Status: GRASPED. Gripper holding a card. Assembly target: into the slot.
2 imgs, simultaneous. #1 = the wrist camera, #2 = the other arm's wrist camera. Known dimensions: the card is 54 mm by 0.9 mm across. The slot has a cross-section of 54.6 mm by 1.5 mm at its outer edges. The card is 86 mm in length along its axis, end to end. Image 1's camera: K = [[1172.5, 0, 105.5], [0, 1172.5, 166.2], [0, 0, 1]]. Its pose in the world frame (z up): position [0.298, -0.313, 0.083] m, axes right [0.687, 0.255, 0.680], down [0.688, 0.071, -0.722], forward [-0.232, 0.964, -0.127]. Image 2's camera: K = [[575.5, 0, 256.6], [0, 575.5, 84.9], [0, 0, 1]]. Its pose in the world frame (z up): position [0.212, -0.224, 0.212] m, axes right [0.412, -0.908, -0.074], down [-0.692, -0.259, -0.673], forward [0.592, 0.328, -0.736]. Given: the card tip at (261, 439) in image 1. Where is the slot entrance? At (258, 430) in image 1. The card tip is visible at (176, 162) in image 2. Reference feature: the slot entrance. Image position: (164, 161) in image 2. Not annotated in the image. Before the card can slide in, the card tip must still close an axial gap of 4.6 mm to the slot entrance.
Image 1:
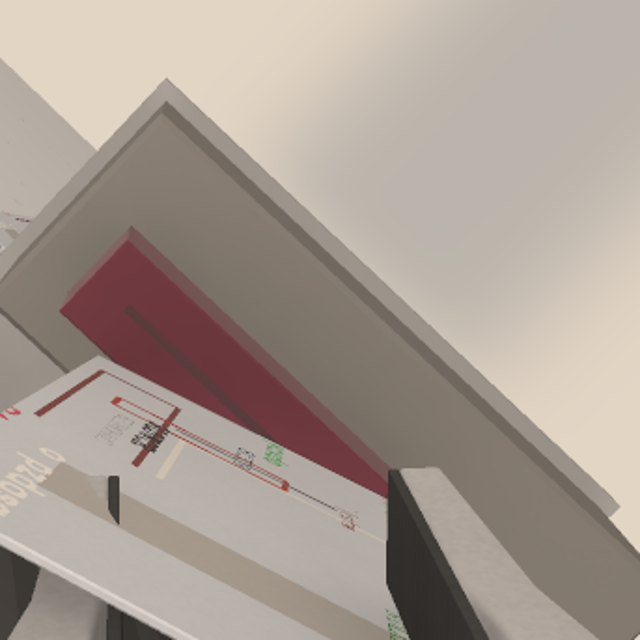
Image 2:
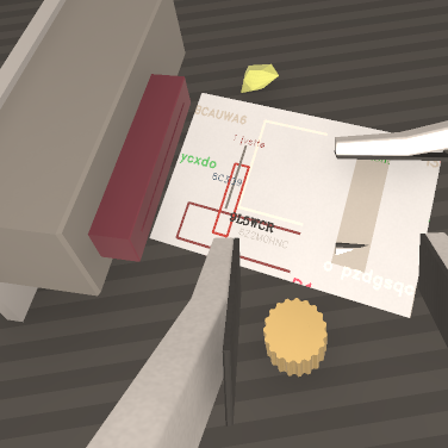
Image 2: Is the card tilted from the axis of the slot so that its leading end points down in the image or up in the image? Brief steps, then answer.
Leading end at (176, 162)
50 mm back along its center line: (314, 197)
If it were straight, that would be at (319, 176)
The difference has a component of 21.1 px down in the image
At about 3.07 px/mm, that's 21.1 / 3.07 = 6.9 mm
Its tail end leans asin(6.9 / 50) = 8° that way, so its leading end points up in the image
Answer: up
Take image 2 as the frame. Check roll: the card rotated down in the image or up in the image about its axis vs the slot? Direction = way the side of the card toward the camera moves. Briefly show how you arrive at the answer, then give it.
Across its leading end, its midline runs from (151, 234) to (200, 96)
Matched to the slot, that would run from (142, 225) to (206, 108)
So it's rolled about 19° down in the image
Answer: down
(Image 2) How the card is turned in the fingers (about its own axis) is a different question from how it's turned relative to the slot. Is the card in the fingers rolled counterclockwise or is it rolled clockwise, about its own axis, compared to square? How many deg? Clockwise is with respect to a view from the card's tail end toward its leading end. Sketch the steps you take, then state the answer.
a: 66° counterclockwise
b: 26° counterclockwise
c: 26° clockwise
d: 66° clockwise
Across its leading end, its midline runs from (151, 234) to (200, 96)
Square in the fingers, that would run from (165, 232) to (188, 90)
So it's rolled about 26° clockwise
Answer: c
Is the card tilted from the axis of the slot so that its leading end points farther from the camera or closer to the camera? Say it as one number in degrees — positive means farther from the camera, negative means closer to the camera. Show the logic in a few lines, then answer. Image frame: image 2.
If it were straight, the card would be seen about 73° from end-on
It's seen about 66° from end-on
Its tail end leans 73 - 66 = 7° closer to the camera, so its leading end points farther from the camera
Answer: 7
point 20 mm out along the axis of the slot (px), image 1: (266, 479)
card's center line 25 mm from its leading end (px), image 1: (250, 475)
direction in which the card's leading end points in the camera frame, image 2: [-0.93, -0.19, 0.31]
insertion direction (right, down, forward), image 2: [-0.98, -0.07, 0.17]
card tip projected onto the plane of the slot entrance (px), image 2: (164, 161)
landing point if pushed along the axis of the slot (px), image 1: (259, 429)
